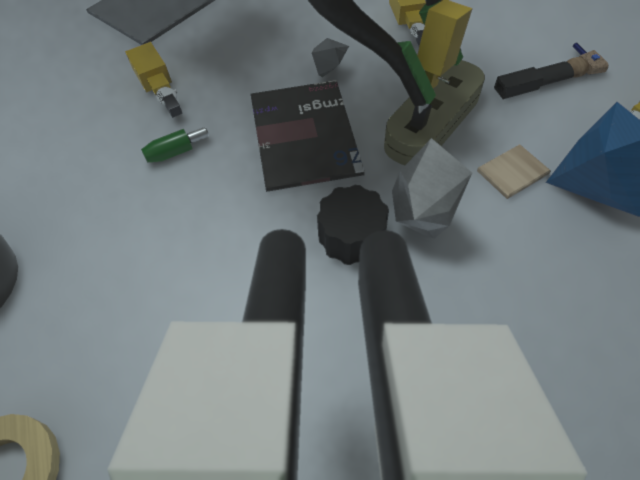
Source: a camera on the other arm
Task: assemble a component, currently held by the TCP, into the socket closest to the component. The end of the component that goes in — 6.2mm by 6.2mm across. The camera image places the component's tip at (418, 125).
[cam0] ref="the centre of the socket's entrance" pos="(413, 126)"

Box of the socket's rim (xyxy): [403, 119, 423, 133]
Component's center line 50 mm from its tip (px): (446, 23)
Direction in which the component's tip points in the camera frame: [-0.09, 0.68, 0.73]
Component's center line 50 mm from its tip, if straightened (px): (434, 35)
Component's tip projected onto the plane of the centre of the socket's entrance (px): (417, 127)

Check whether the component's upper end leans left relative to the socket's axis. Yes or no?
No

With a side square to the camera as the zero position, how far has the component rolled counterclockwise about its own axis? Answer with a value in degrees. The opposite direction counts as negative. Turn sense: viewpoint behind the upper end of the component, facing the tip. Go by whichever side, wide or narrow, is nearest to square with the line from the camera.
-18.6

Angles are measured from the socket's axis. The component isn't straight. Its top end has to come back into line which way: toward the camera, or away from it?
toward

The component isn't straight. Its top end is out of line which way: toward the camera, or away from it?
away
